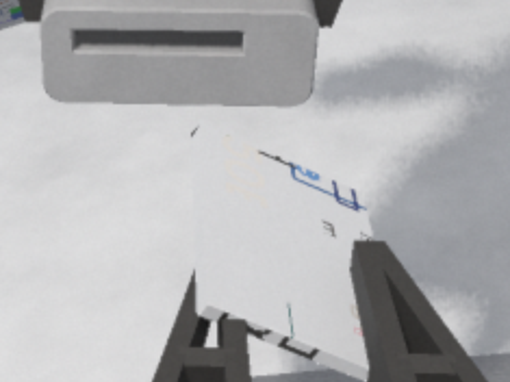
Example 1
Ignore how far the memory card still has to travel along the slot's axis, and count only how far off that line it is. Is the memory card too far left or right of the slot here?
right
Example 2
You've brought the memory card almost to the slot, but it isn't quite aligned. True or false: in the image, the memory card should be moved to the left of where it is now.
True
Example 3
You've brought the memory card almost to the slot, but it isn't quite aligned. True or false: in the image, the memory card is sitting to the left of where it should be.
False
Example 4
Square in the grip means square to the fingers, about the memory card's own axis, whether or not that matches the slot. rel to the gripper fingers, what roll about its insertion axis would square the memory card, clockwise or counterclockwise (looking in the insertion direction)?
counterclockwise
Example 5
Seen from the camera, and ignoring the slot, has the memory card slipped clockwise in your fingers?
Yes
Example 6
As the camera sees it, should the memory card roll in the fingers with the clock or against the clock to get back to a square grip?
against the clock
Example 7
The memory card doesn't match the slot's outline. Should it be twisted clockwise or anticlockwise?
anticlockwise
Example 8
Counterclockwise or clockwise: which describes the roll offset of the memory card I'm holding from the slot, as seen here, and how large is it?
Clockwise, 27°.
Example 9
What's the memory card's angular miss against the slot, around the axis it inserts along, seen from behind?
27 degrees clockwise
